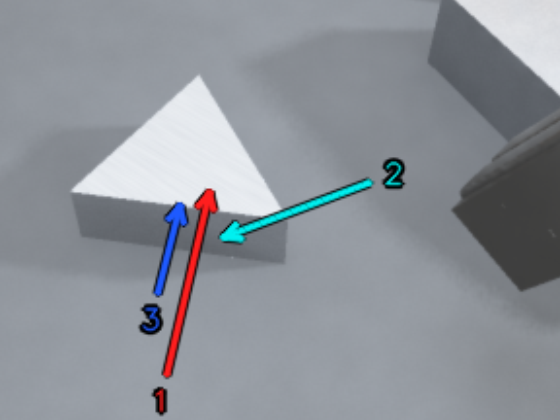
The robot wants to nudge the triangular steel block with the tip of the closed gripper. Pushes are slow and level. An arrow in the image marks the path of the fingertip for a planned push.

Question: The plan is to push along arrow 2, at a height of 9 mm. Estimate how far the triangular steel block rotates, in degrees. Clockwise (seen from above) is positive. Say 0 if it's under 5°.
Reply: 47
